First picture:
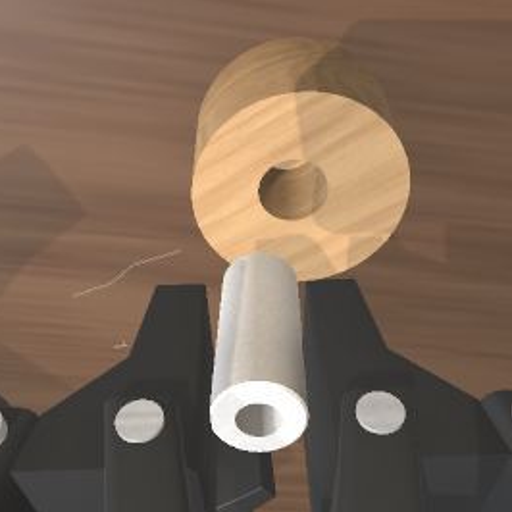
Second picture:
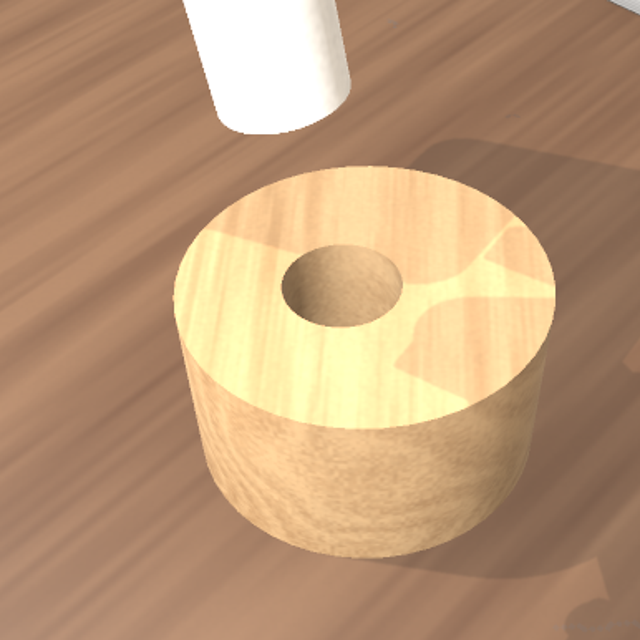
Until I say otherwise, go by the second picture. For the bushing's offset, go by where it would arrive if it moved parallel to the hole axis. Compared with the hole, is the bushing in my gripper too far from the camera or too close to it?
It's too close to the camera.
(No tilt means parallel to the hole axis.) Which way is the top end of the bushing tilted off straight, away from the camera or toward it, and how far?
Away from the camera, 4 degrees
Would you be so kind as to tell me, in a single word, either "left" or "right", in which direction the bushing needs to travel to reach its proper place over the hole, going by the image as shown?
right
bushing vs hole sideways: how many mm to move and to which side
5 mm, right
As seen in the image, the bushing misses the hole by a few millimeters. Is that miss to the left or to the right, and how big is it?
To the left, 5 mm
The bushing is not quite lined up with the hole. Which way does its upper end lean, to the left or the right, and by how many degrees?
To the left, 9°
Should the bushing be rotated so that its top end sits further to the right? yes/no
yes
